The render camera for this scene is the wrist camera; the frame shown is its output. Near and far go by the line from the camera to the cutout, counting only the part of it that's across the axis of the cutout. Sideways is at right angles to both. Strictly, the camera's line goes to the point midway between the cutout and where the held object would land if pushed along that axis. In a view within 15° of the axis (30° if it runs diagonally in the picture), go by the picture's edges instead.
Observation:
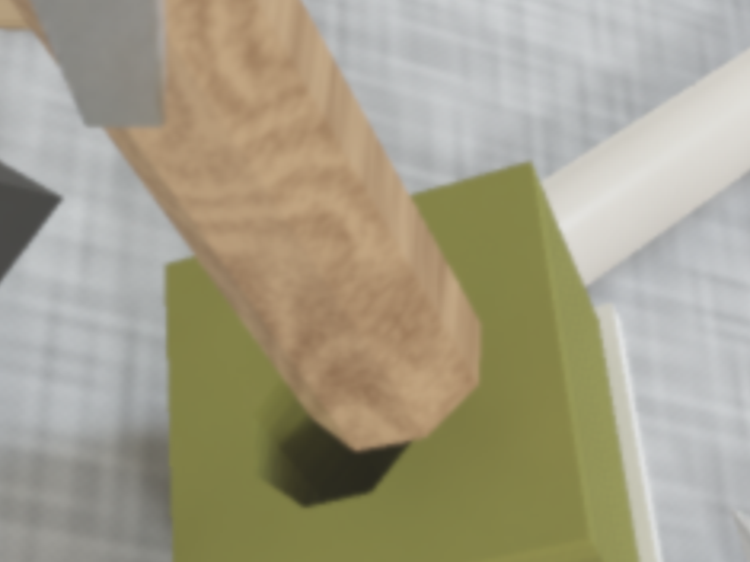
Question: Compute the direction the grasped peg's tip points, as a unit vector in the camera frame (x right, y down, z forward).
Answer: [0.42, 0.52, 0.74]
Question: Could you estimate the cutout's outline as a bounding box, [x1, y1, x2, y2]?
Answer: [252, 348, 414, 505]
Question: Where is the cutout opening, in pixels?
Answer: [331, 425]
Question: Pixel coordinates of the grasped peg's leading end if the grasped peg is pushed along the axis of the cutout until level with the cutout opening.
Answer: [424, 415]
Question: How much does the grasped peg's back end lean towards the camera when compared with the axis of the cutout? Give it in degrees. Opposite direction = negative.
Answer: -9
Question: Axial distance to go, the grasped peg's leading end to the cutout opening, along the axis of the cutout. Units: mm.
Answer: 10 mm
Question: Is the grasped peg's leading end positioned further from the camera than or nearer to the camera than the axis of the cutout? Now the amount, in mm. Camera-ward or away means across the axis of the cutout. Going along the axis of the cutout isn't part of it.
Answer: nearer, 6 mm
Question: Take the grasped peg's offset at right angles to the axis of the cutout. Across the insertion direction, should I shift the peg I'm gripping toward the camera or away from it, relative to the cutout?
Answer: I should shift it away from the camera.
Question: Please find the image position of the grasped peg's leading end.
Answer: [394, 370]
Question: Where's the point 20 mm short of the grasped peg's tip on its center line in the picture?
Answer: [312, 240]
